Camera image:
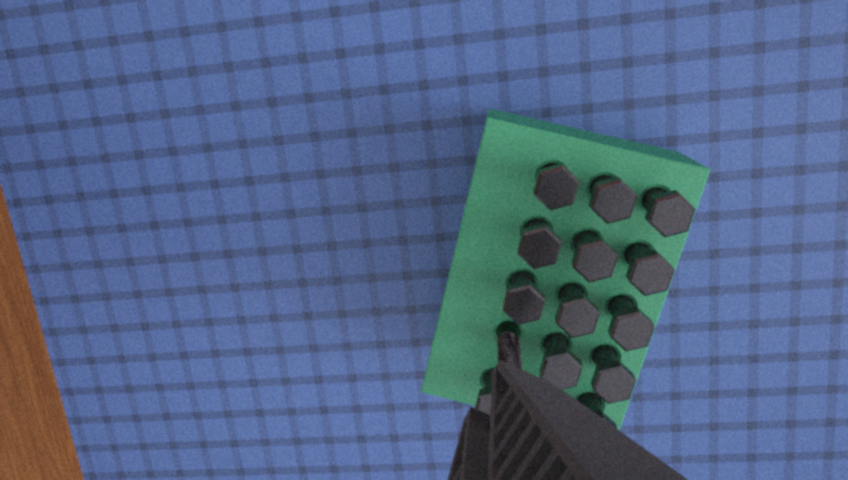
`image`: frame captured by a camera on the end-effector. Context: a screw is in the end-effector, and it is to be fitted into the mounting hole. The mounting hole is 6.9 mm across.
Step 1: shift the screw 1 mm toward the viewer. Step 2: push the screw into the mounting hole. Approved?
Yes. It's already straight, so go ahead.
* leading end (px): x=508, y=341
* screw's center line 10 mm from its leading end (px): x=509, y=356
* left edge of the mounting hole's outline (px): x=495, y=333
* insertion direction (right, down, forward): [0.12, -0.27, 0.96]
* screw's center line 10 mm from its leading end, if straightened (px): x=508, y=357
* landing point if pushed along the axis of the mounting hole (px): x=508, y=336
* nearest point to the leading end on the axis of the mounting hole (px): x=508, y=338
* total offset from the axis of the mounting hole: 1 mm
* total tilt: 2 degrees
